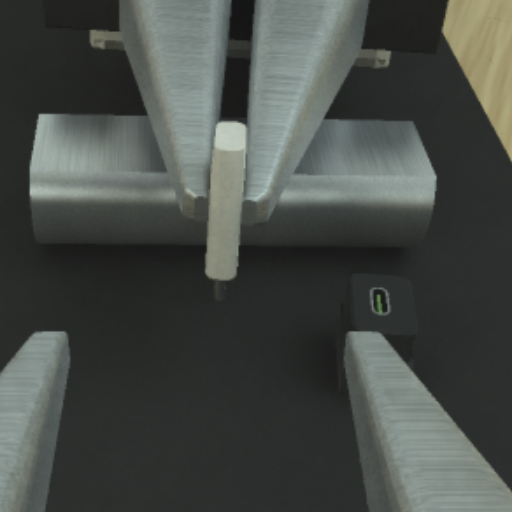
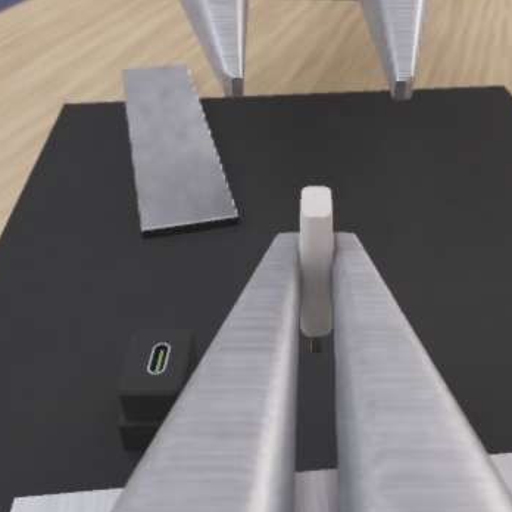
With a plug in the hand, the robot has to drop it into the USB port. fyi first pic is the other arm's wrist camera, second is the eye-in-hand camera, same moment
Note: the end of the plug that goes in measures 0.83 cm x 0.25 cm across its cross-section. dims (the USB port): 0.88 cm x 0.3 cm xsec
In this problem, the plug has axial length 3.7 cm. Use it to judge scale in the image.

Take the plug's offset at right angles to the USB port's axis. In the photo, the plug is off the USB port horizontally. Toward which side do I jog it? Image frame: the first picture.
The right side

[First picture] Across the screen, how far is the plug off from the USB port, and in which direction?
35.1 mm to the left

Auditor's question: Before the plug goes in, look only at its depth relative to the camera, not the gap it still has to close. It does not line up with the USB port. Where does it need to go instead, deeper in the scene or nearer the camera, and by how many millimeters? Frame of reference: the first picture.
Deeper in the scene, 6.4 mm

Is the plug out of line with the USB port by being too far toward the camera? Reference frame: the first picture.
Yes

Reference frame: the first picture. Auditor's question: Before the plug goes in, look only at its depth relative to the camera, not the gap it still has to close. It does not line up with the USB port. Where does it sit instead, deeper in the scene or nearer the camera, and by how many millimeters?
Nearer the camera, 6.4 mm
